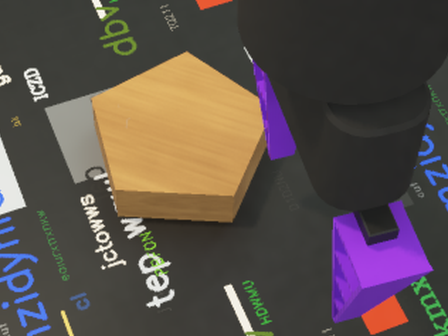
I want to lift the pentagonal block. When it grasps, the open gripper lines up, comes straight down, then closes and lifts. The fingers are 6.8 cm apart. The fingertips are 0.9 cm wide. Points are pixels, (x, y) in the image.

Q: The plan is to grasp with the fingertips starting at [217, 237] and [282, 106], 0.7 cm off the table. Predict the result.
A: It's held firmly, and lifts cleanly.
